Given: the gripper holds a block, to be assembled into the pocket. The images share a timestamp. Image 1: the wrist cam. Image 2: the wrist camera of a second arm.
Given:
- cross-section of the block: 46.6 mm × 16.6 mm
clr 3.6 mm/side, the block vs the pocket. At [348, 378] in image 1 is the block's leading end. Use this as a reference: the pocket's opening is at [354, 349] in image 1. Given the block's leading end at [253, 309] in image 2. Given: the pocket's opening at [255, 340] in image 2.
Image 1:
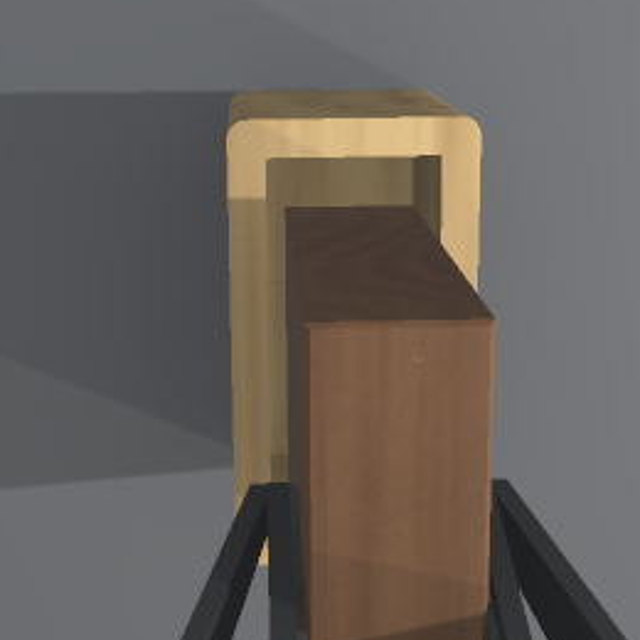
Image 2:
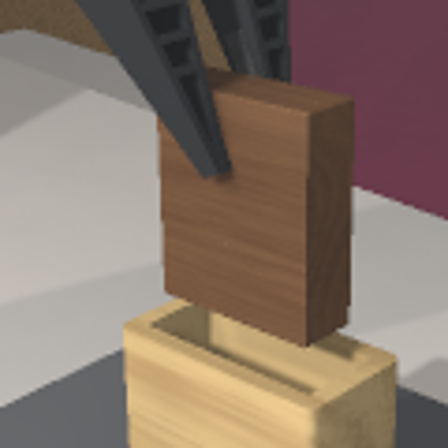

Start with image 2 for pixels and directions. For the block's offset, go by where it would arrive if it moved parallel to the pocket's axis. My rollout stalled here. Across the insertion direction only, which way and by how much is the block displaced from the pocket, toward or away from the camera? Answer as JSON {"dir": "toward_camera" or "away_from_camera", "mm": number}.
{"dir": "away_from_camera", "mm": 2.1}

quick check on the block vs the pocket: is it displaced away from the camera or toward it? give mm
away from the camera, 2.1 mm

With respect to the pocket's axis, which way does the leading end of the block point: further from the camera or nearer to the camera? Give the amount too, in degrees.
0 degrees
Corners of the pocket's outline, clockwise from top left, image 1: [265, 158], [442, 155], [436, 527], [271, 531]
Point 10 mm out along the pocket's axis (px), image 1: [360, 370]
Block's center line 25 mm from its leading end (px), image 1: [365, 445]
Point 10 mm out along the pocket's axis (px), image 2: [255, 304]
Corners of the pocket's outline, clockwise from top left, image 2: [146, 324], [209, 294], [371, 357], [309, 395]
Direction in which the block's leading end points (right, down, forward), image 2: [0.04, 0.92, 0.40]
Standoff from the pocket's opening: 7.8 mm
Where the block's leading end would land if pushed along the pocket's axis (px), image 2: [253, 336]
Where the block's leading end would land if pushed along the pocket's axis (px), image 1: [344, 361]
